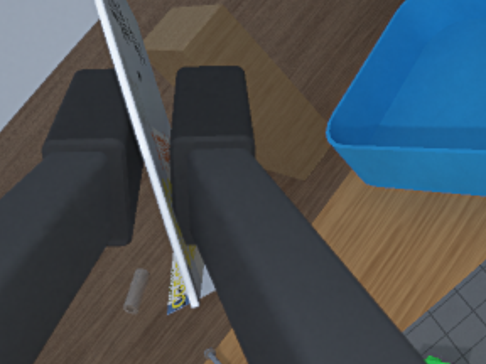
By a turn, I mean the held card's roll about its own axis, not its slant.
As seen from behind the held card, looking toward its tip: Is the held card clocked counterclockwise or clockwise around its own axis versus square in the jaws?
Counterclockwise
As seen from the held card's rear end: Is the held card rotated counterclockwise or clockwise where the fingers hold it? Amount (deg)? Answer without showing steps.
Counterclockwise, 16.5°
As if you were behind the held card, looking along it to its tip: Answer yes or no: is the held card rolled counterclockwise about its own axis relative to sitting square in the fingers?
Yes
